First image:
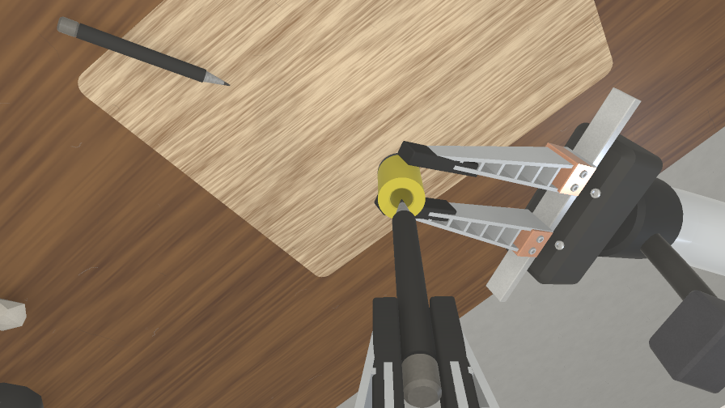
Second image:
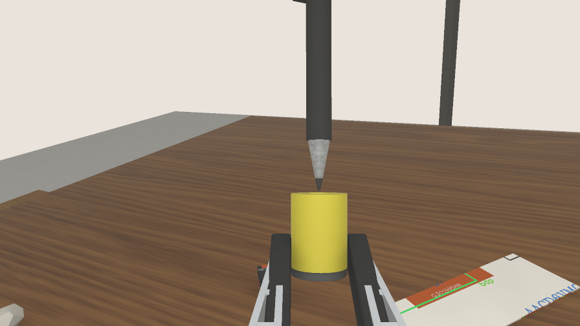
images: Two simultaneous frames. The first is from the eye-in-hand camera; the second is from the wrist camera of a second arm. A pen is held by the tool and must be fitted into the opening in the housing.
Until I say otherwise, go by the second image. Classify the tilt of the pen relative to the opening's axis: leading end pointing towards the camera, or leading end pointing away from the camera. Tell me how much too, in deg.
0 deg
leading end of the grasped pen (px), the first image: [401, 200]
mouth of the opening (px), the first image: [401, 199]
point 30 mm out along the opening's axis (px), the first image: [405, 238]
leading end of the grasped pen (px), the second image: [318, 190]
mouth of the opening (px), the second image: [318, 193]
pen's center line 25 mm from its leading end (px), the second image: [318, 115]
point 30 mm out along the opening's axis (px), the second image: [318, 103]
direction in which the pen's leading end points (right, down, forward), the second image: [0.00, 1.00, -0.03]
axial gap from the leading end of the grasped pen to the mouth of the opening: 0.9 mm
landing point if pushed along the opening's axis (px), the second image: [318, 193]
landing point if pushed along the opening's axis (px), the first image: [401, 199]
